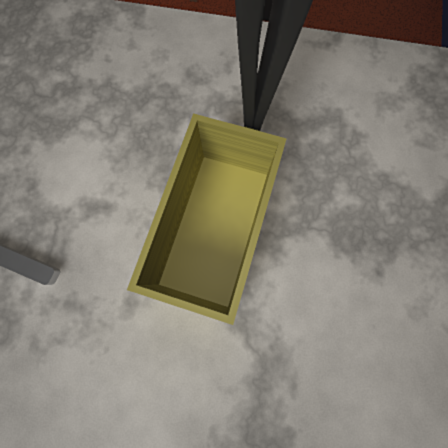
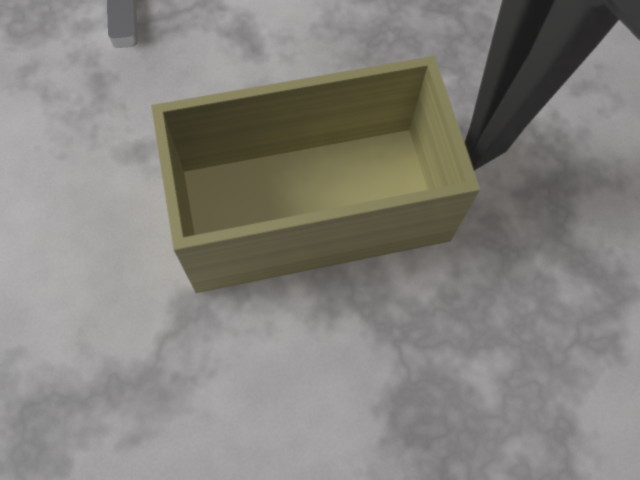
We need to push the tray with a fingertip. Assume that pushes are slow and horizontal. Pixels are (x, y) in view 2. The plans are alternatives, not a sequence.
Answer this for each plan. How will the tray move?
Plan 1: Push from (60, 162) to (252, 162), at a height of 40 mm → It slides along with almost no turn.
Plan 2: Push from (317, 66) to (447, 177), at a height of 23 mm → It slides, and turns clockwise by about 35° (seen from above).
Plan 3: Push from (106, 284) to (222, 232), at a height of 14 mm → It slides along with almost no turn.
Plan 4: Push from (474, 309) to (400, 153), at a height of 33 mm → It slides, and turns counterclockwise by about 30° (seen from above).
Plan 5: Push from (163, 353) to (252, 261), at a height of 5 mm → It slides, and turns clockwise by about 15° (seen from above).
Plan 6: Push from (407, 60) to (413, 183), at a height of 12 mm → It slides, and turns clockwise by about 30° (seen from above).
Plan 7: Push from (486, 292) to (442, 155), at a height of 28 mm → It slides, and turns counterclockwise by about 25° (seen from above).
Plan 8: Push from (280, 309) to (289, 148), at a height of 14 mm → It slides, and turns clockwise by about 35° (seen from above).
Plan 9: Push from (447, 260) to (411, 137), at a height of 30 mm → It slides, and turns counterclockwise by about 35° (seen from above).
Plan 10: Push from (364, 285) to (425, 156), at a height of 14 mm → It slides, and turns counterclockwise by about 35° (seen from above).
